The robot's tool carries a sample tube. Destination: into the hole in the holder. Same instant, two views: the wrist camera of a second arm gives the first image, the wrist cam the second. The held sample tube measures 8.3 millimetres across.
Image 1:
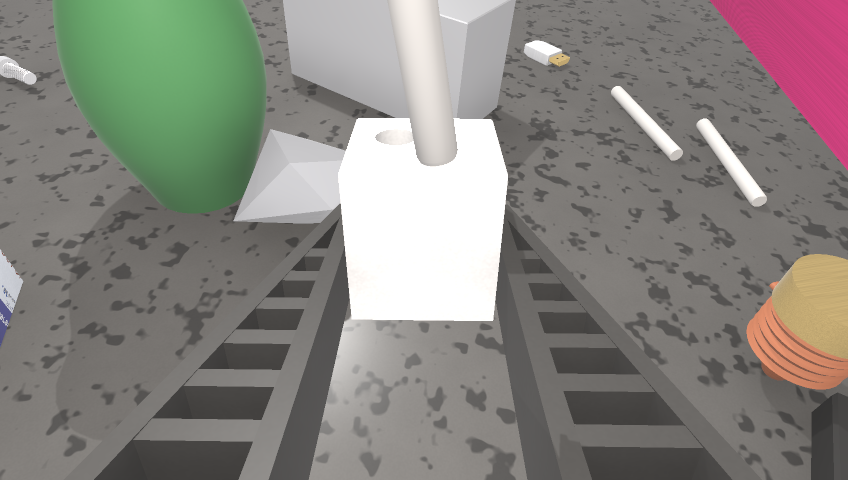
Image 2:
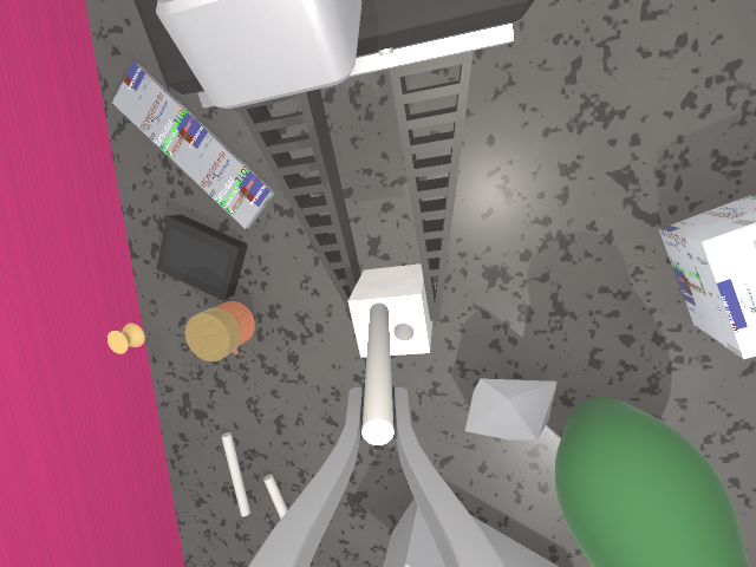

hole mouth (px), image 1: (395, 136)
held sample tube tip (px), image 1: (437, 157)
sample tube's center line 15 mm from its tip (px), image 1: (425, 83)
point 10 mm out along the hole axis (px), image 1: (394, 91)
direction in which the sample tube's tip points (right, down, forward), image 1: [0.16, 0.80, 0.58]
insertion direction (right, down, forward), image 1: [0.00, 0.84, 0.54]
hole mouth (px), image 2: (403, 332)
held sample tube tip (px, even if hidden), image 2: (379, 310)
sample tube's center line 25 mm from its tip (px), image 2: (378, 336)
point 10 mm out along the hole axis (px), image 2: (401, 344)
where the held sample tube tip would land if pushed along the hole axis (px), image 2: (379, 310)
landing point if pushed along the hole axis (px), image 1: (437, 160)
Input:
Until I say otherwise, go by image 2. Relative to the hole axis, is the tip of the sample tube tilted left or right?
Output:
left
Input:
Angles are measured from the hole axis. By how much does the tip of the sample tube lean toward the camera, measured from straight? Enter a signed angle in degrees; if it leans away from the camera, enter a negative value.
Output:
-6°
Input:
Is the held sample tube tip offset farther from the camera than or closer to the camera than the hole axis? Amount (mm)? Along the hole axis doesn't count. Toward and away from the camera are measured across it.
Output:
8 mm closer
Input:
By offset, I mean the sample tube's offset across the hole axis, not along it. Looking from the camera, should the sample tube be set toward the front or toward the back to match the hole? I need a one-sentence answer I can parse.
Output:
It should be set toward the back.
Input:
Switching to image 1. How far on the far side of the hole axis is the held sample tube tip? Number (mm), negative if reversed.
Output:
-12
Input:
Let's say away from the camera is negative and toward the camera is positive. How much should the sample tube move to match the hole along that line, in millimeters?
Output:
-12 mm
